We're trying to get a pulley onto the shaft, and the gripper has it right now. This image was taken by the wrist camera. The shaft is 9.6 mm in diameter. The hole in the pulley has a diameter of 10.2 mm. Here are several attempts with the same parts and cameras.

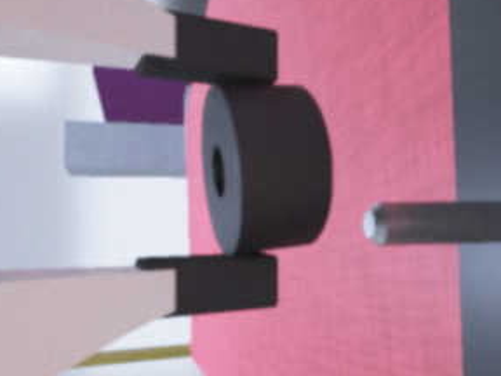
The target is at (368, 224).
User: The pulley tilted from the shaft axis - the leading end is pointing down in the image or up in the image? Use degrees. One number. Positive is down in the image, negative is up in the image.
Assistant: -5

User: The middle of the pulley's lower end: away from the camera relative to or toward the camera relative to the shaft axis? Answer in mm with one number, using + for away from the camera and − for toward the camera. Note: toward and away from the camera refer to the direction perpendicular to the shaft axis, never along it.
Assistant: 3
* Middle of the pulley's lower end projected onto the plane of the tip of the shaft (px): (363, 167)
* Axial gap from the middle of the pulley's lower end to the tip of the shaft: 14 mm

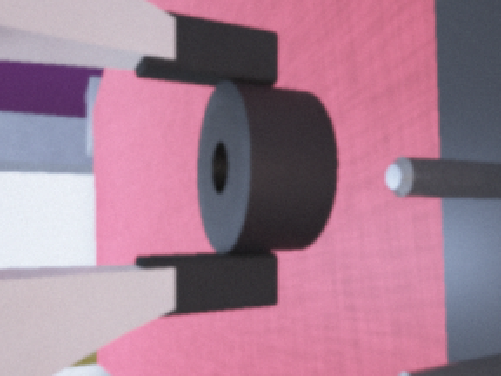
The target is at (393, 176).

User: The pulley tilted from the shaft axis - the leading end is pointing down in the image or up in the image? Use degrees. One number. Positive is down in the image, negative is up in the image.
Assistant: 0

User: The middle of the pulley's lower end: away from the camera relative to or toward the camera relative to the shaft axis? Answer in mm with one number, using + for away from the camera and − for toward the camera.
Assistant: 0
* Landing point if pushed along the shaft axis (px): (393, 175)
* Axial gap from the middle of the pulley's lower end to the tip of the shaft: 24 mm

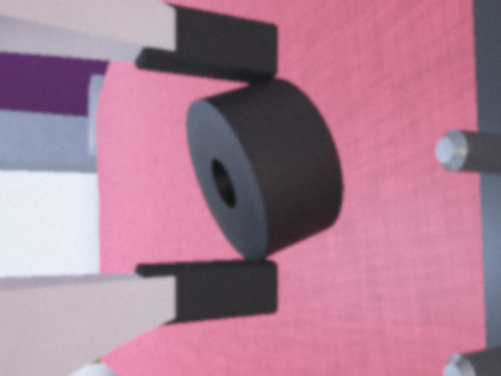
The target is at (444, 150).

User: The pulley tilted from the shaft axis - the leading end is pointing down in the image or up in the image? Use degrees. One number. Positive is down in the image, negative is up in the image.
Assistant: -21

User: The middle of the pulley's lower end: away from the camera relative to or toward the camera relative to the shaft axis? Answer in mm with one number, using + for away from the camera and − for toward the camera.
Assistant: 9
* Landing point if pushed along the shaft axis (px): (416, 163)
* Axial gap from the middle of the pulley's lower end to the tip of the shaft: 31 mm

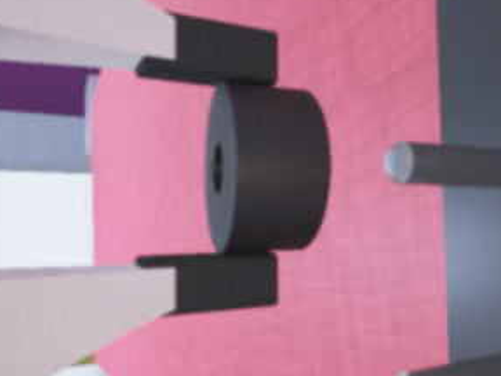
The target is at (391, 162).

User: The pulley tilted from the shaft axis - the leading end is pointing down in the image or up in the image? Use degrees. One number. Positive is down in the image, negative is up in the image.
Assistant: -1

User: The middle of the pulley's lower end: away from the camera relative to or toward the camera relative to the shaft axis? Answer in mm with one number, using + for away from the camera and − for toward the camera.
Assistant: 5
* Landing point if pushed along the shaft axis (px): (376, 174)
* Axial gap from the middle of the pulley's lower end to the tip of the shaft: 19 mm

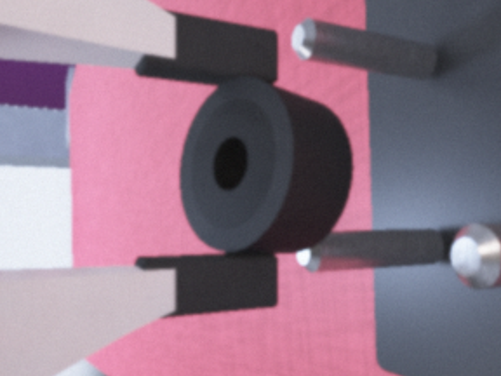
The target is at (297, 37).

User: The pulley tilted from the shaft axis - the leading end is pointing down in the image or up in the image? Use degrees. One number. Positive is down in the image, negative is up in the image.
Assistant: 9

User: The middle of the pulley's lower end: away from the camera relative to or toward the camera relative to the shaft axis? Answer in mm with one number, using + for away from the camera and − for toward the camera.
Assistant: -16
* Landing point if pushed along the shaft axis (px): (316, 177)
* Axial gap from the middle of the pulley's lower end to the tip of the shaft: 5 mm

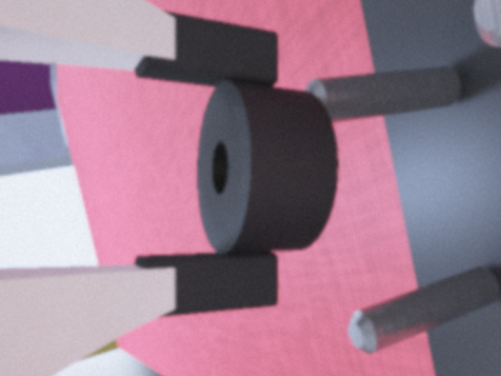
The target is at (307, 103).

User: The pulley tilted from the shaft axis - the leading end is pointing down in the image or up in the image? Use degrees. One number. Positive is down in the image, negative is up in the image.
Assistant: 12

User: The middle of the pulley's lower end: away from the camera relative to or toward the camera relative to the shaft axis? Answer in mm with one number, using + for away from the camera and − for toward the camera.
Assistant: 1
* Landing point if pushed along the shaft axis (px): (315, 168)
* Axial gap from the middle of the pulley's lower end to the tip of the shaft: 4 mm

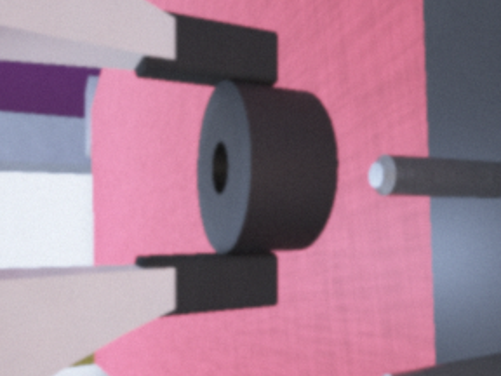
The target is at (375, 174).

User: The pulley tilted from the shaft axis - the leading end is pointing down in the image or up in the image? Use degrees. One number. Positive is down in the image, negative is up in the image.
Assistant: 0

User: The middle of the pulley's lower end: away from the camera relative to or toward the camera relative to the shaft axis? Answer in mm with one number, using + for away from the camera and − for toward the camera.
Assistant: 0
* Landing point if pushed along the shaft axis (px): (375, 174)
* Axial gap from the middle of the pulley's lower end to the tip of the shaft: 19 mm

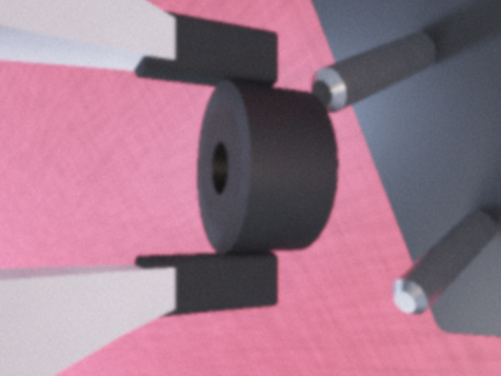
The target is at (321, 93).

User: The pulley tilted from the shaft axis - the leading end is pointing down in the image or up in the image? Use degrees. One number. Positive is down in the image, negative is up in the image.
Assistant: 27

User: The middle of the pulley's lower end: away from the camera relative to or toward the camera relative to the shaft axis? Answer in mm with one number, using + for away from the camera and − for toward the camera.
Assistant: 7
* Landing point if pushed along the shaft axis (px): (326, 156)
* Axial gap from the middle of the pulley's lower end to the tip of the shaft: 9 mm
